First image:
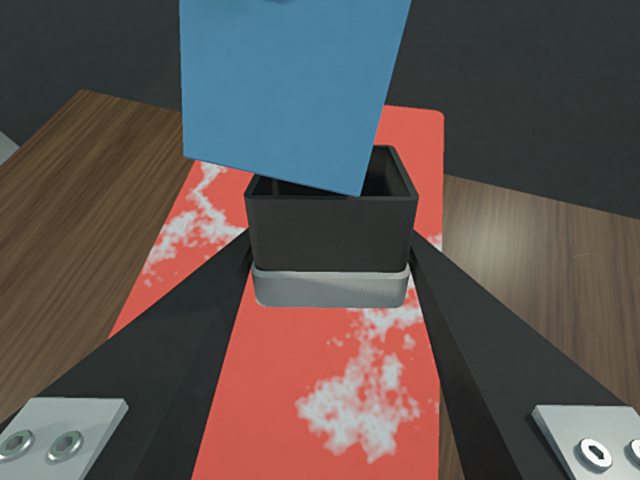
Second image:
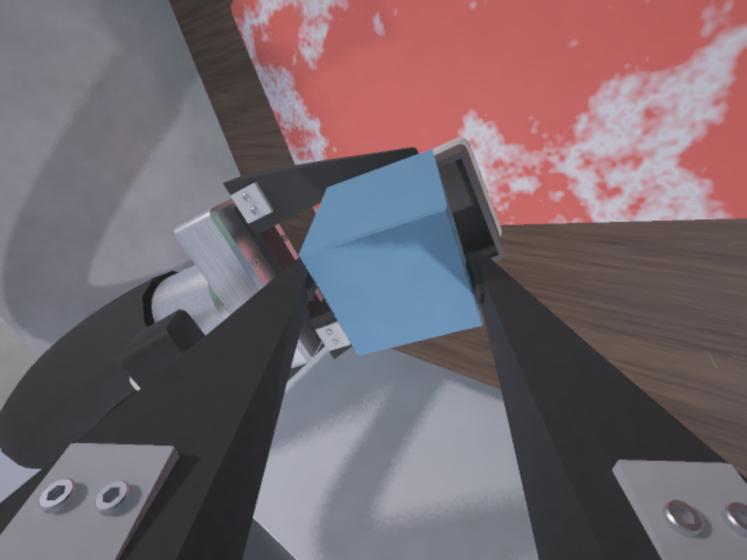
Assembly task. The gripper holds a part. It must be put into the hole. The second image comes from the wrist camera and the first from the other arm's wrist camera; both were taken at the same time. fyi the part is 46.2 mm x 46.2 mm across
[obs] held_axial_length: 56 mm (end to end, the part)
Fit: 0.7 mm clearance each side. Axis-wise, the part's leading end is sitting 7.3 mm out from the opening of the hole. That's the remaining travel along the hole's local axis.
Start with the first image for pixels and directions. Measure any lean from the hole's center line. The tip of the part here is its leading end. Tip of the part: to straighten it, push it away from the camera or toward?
Away

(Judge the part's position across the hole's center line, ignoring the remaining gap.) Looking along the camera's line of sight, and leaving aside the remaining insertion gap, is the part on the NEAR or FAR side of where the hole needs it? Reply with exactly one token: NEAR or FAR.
NEAR

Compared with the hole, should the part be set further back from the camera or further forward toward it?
Further back

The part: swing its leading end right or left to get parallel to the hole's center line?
Right

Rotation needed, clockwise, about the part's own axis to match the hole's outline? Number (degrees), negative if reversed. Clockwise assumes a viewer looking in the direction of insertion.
-6

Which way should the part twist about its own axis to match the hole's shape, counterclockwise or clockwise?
Counterclockwise

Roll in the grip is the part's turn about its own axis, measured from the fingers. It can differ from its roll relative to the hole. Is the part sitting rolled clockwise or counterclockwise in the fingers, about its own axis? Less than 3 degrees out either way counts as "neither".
Counterclockwise

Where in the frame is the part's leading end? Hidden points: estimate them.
(290, 156)

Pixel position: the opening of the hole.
(331, 166)

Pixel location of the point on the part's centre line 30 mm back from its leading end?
(305, 49)

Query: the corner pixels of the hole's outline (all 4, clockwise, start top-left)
(275, 145), (388, 146), (411, 196), (251, 195)

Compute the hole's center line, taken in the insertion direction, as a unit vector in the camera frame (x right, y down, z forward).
[0.00, 0.83, 0.56]

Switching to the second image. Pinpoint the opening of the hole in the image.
(431, 228)

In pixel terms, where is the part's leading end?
(397, 216)

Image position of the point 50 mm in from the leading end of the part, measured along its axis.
(396, 282)

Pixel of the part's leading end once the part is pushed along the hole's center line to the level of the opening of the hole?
(399, 211)

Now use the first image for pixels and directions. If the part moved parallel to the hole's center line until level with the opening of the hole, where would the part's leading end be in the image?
(291, 177)
